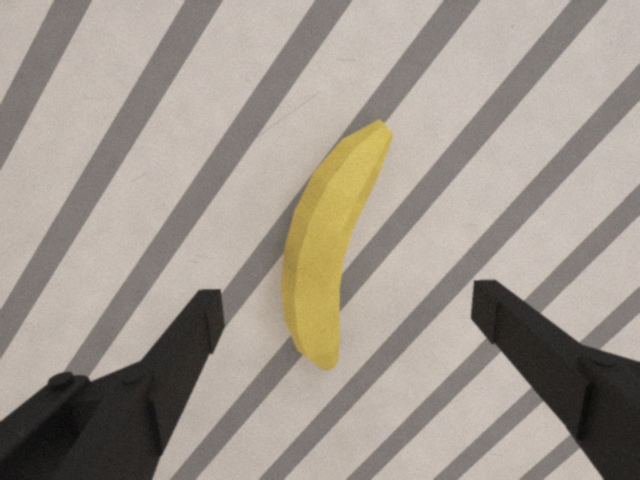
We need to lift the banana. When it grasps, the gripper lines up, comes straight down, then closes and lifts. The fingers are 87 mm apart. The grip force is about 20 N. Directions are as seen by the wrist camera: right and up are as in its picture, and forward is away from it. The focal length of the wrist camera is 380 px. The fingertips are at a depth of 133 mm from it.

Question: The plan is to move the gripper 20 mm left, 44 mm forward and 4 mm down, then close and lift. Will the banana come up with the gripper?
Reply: Yes
